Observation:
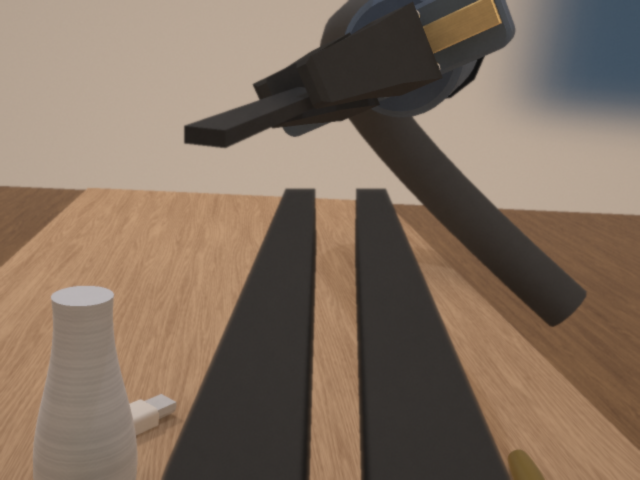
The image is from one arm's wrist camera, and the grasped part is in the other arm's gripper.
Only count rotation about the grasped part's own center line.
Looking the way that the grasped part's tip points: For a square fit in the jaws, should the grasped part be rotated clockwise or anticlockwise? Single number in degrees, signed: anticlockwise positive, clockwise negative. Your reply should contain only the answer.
-27.5
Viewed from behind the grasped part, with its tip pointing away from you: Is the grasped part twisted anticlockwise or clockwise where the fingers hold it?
anticlockwise
